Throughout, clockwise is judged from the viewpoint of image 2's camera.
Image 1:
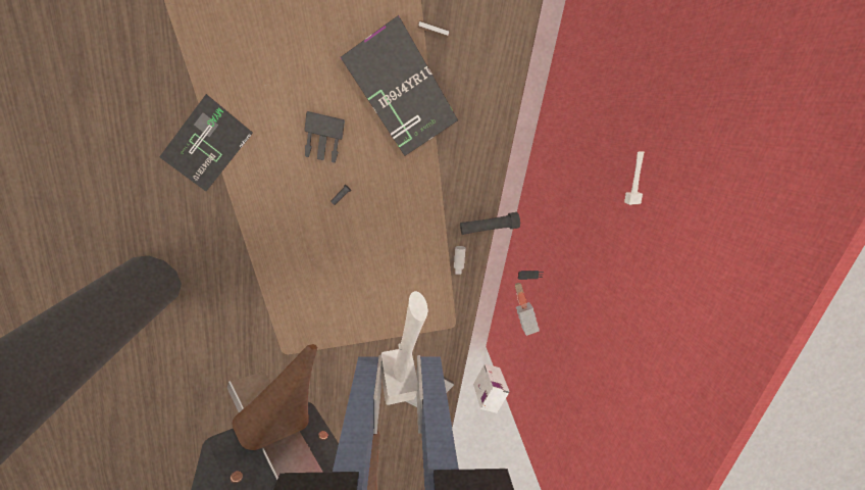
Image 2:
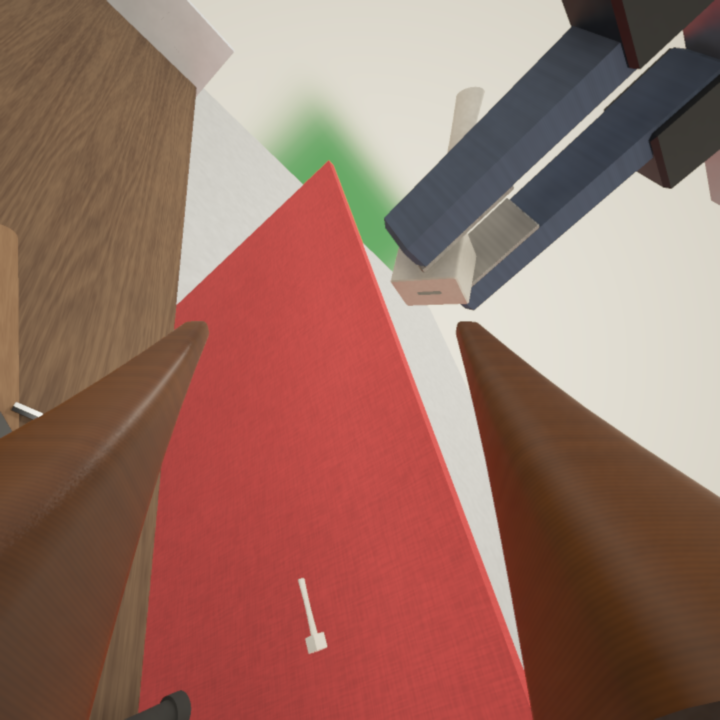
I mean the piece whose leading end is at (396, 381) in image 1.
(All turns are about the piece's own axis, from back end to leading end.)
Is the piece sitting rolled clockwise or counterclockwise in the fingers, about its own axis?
clockwise
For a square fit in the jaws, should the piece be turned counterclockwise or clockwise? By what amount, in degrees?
12 degrees counterclockwise
